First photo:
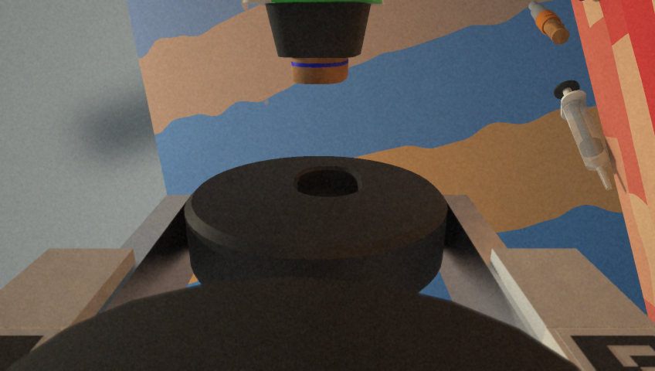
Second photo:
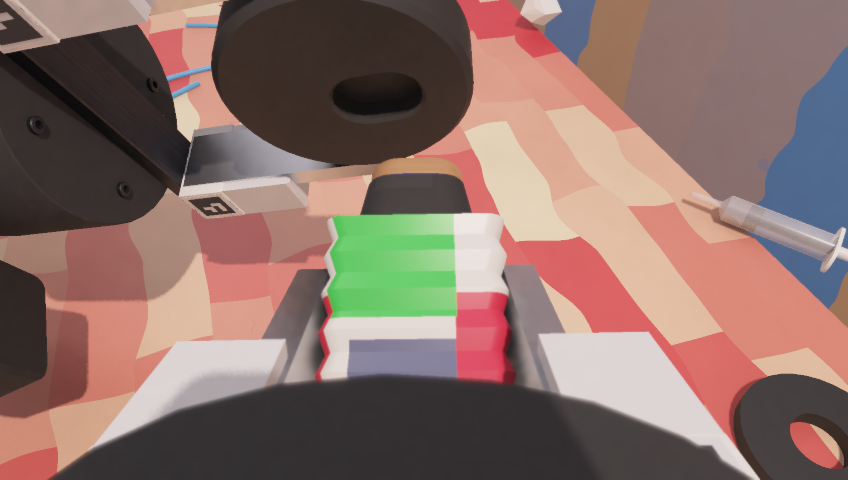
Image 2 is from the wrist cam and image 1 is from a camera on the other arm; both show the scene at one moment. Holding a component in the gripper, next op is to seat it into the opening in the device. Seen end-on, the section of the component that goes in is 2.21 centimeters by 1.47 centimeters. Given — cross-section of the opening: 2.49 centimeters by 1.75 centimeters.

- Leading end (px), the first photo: x=321, y=79
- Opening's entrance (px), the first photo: x=327, y=179
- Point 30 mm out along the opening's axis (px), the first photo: x=327, y=73
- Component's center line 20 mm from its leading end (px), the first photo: x=320, y=6
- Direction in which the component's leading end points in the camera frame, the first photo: [0.01, 0.94, 0.35]
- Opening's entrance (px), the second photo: x=377, y=99
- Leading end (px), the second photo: x=416, y=174
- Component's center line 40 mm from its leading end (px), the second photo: x=417, y=331
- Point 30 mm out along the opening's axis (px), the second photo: x=374, y=194
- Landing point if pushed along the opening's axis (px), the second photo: x=416, y=87
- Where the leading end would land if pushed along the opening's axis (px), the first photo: x=321, y=167
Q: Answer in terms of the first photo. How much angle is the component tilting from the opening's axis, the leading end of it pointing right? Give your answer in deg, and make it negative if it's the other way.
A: 0
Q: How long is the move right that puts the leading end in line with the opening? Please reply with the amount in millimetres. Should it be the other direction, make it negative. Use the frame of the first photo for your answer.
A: 1.9
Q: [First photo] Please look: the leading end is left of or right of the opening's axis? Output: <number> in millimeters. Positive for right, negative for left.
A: -1.9
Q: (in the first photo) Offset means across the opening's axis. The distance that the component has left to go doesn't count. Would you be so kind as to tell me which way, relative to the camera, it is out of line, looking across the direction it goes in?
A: Away from the camera
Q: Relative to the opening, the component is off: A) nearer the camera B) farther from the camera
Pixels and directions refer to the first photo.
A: B
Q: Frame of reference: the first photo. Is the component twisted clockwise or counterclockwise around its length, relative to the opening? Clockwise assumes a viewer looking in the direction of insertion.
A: Clockwise
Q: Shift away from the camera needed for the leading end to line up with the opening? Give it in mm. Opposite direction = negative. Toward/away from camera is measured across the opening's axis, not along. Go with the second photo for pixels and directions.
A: 5.1
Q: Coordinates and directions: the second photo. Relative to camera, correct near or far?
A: Far
